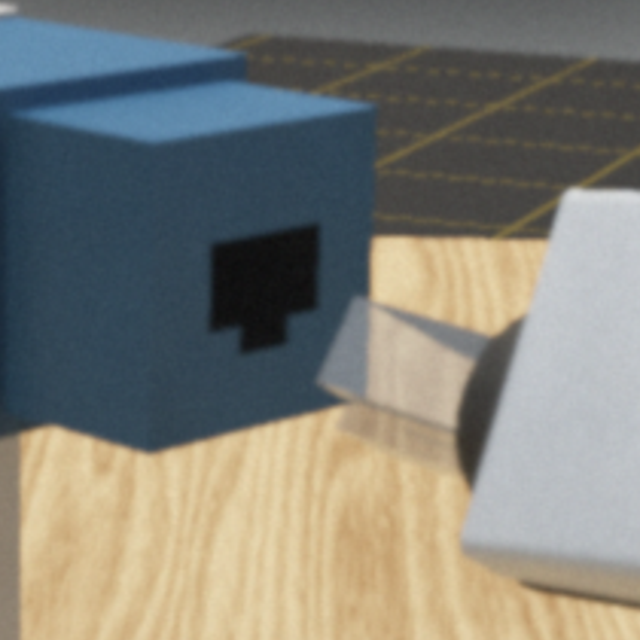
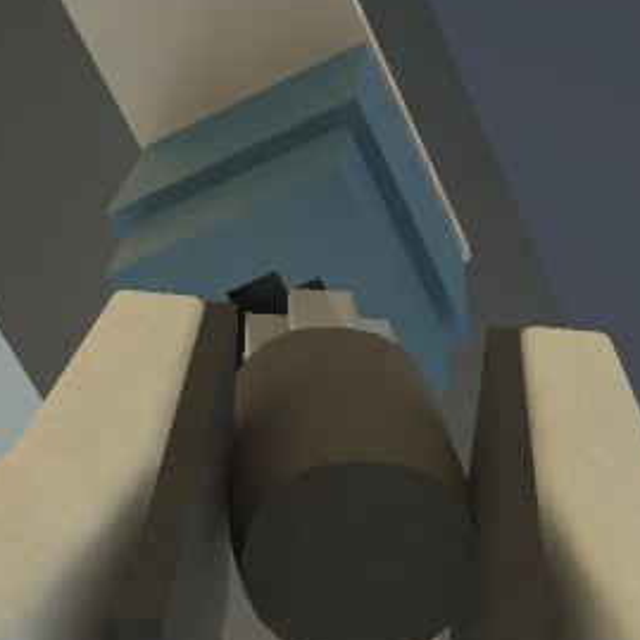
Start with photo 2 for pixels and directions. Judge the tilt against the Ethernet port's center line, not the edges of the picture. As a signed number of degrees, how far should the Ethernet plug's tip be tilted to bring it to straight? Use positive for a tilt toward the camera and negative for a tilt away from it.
+5°

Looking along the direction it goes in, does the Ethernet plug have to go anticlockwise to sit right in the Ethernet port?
Yes

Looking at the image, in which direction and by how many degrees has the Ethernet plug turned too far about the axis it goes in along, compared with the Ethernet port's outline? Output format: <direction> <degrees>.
clockwise 30

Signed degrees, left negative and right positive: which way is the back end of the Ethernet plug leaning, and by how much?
+6°

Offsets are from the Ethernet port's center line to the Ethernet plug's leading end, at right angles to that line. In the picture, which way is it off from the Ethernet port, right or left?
right

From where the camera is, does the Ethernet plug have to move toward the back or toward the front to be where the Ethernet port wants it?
back

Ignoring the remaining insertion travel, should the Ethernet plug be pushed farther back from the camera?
Yes.

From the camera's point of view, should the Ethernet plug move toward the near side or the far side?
Toward the far side.
